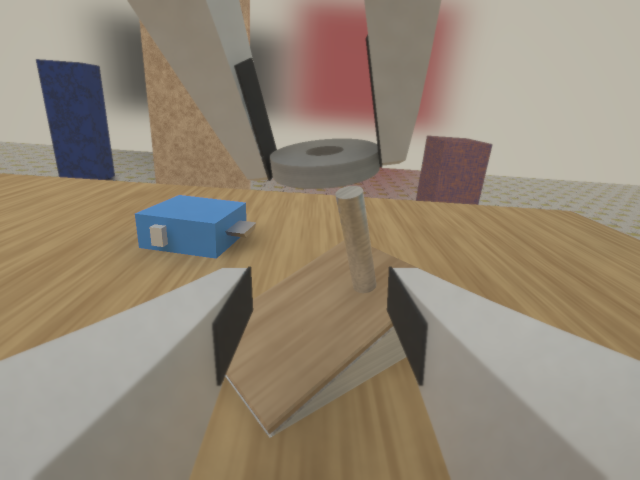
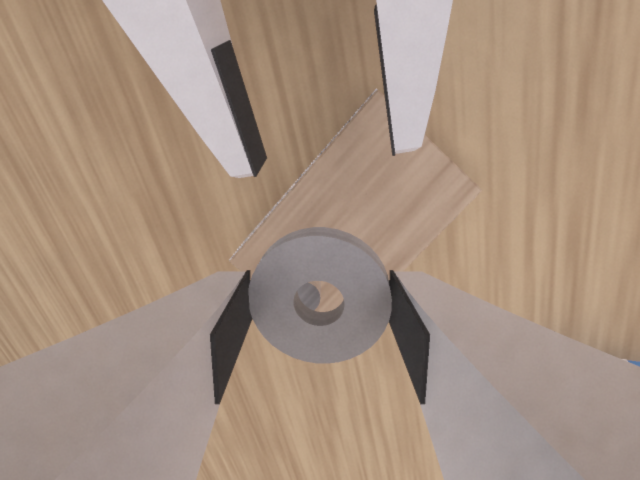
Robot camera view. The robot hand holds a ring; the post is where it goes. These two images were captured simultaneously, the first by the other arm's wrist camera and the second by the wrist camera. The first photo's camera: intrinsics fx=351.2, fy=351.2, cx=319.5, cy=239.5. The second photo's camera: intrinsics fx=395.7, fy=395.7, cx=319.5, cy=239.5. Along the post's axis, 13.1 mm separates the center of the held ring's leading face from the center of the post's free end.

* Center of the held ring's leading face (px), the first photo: (325, 171)
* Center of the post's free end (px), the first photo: (349, 192)
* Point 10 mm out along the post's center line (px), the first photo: (345, 168)
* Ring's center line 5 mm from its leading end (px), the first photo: (324, 157)
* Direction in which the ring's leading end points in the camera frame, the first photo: [0.08, 0.88, 0.46]
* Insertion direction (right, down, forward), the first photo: [0.19, 0.82, 0.54]
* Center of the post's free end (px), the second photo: (303, 298)
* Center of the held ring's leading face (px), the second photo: (321, 290)
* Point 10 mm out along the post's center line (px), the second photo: (301, 311)
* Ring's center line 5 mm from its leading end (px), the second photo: (319, 299)
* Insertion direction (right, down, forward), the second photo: [0.00, -0.24, 0.97]
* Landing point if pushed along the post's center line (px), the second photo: (321, 275)
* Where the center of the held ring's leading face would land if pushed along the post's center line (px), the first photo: (332, 202)
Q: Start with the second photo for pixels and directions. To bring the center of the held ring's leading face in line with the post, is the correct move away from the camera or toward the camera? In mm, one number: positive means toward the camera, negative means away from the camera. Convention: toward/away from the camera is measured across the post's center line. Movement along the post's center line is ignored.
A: -7.9
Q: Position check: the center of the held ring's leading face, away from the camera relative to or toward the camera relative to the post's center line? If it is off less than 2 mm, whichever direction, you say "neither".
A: Toward
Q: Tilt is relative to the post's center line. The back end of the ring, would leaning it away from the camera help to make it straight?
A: No
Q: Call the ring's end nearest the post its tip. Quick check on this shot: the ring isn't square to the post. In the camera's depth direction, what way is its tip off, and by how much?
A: Toward the camera, 7°
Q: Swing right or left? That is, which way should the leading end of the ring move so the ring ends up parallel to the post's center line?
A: Left
